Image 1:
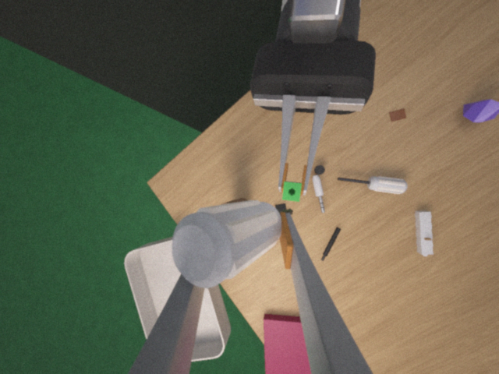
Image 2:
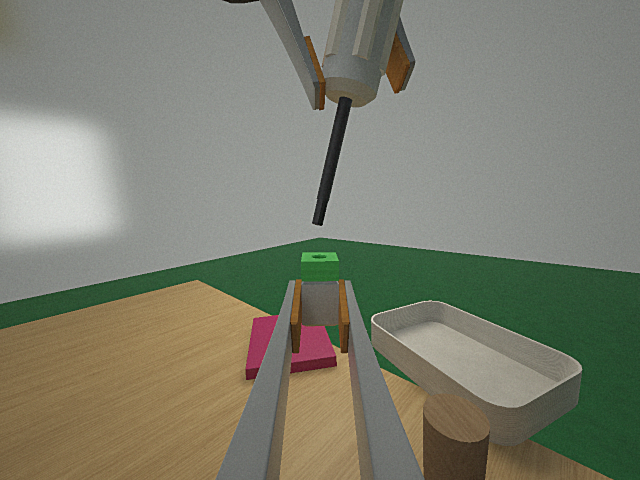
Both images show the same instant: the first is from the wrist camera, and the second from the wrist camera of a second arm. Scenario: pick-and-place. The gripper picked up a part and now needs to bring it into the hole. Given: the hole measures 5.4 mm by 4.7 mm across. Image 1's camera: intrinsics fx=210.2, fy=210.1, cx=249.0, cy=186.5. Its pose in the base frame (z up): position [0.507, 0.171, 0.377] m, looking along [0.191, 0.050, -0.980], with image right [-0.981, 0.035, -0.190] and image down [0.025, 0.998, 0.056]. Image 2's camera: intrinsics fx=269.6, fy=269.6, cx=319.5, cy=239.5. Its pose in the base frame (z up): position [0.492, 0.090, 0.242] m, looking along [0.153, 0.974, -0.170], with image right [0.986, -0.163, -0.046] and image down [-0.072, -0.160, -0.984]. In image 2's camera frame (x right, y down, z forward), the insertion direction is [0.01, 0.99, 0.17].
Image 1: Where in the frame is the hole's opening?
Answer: (291, 191)
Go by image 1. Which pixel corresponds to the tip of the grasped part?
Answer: (289, 211)
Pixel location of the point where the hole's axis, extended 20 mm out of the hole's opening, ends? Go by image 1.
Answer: (290, 193)
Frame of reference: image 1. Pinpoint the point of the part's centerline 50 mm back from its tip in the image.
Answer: (261, 223)
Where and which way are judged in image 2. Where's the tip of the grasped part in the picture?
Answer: (317, 224)
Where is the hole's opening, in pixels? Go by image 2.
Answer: (319, 256)
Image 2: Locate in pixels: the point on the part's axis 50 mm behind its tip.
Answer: (347, 93)
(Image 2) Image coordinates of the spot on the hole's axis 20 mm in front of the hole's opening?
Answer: (319, 200)
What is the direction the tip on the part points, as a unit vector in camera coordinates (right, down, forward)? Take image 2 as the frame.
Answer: [-0.22, 0.96, 0.17]
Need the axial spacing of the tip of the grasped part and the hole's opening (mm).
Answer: 10 mm
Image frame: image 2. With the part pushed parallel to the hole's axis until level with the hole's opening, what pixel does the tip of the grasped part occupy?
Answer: (317, 249)
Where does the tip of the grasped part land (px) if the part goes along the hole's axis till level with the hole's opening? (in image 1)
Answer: (290, 209)
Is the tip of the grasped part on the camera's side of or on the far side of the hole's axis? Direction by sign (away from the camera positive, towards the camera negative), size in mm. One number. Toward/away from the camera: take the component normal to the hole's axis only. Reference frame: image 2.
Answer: +13
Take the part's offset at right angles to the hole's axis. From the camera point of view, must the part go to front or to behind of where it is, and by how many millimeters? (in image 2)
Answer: To front, 13 mm
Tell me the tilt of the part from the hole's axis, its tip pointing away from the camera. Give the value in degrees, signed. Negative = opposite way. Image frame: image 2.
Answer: +0.5
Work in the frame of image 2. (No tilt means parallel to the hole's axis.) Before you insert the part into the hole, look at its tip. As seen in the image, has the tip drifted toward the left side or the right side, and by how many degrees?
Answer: The left side, 13.4 degrees
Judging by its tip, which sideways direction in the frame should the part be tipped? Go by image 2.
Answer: Right
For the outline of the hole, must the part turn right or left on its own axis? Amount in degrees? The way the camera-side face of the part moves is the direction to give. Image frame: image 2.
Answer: Hard to tell from this view: somewhere between 24.0° left and 11.0° right. I'd look again from closer, or from another side.
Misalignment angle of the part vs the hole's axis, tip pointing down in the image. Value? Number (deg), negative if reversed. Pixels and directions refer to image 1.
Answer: +2.1
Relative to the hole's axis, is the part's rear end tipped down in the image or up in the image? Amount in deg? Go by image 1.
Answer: Up, 2.1°
